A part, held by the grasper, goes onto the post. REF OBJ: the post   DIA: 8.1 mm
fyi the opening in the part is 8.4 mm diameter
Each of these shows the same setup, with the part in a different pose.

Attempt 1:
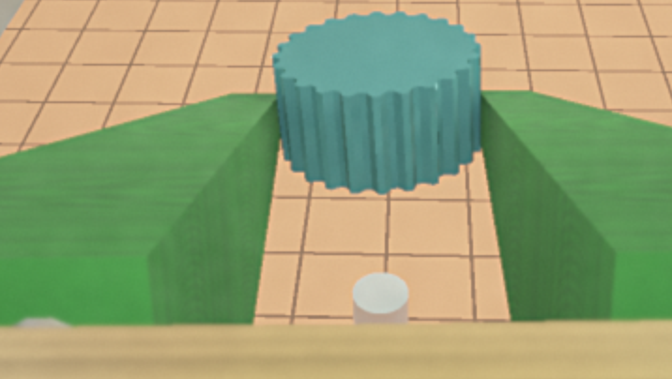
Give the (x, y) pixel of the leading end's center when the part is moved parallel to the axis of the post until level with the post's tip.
(383, 285)

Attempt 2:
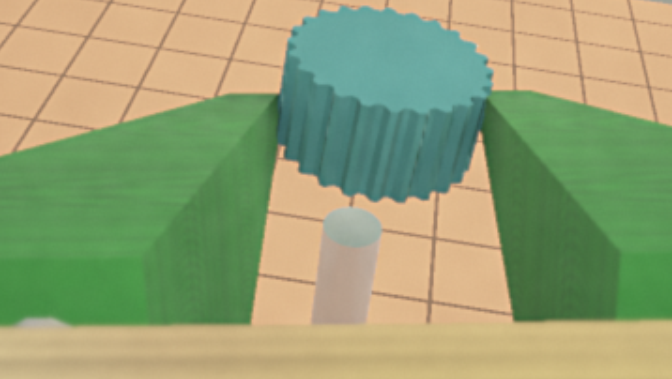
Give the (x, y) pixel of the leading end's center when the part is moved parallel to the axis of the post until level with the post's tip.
(361, 215)

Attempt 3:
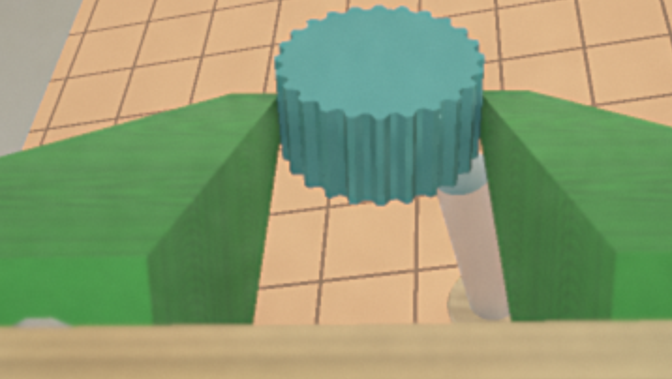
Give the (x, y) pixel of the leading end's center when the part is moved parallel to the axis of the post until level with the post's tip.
(394, 182)

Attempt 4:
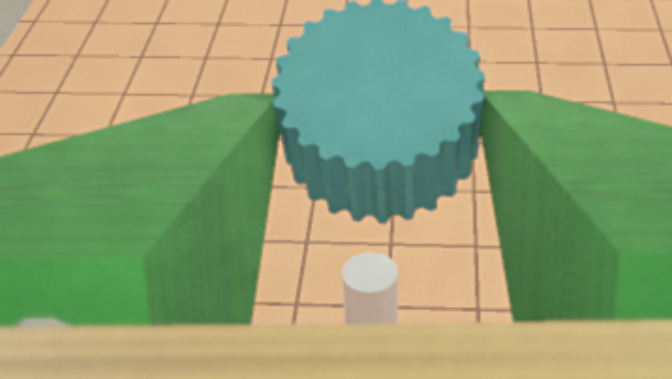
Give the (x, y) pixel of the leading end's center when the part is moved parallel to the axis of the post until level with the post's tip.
(384, 268)
